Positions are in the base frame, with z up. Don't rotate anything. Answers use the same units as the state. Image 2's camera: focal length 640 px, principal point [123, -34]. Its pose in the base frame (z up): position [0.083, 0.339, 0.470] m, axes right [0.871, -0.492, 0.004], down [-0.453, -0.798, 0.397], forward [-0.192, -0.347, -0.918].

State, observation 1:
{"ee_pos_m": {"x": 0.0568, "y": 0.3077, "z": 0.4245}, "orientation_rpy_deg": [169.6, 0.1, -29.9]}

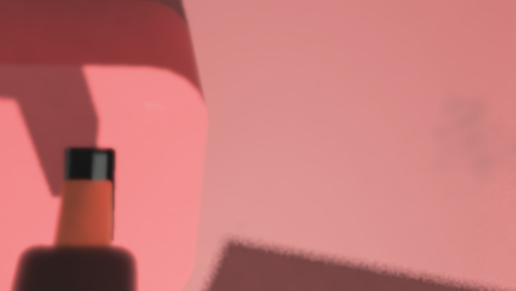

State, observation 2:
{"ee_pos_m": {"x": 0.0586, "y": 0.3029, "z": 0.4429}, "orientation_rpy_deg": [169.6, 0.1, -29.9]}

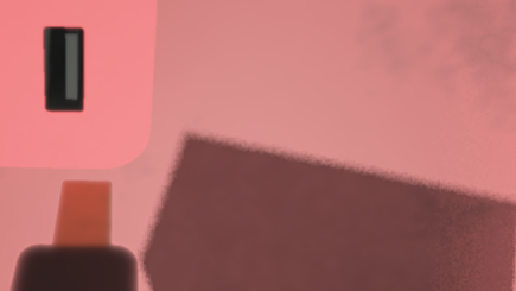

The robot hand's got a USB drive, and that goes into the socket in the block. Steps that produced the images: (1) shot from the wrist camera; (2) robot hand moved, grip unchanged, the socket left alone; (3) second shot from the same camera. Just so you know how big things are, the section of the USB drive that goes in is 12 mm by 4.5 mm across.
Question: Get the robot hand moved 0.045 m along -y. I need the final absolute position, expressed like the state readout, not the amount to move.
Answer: {"x": 0.0586, "y": 0.2579, "z": 0.4429}
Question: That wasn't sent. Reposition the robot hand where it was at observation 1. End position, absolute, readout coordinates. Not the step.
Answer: {"x": 0.0568, "y": 0.3077, "z": 0.4245}
